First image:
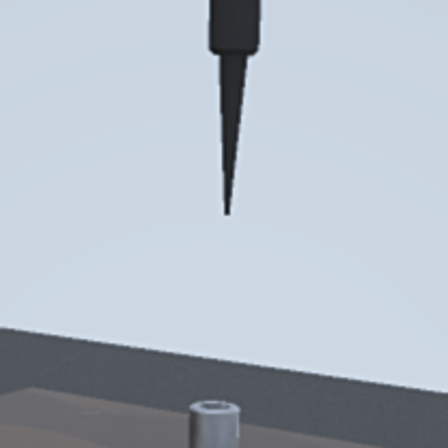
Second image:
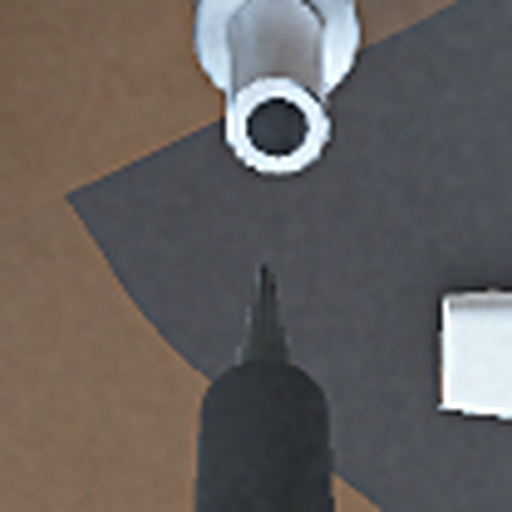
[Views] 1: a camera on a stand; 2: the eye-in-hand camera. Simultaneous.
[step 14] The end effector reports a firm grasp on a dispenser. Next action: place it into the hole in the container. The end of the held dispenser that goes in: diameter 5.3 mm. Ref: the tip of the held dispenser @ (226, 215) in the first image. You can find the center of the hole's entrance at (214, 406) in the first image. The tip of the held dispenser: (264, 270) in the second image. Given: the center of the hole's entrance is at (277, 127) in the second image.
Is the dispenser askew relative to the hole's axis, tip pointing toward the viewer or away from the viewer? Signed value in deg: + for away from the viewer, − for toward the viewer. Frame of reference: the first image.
0
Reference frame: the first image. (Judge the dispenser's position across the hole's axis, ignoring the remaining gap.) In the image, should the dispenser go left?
Yes
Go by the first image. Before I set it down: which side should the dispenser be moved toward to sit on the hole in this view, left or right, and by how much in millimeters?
Left, 0.9 millimeters
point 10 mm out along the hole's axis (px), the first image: (216, 354)
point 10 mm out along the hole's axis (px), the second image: (277, 162)
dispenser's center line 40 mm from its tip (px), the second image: (264, 489)
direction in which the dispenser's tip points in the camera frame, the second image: [-0.03, -0.30, 0.95]
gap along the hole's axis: 35.7 mm
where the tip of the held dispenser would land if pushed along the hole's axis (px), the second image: (265, 130)
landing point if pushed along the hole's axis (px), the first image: (219, 407)
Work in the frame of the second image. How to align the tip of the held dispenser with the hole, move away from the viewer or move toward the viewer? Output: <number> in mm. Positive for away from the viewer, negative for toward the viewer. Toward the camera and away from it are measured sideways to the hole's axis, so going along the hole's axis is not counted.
-0.3
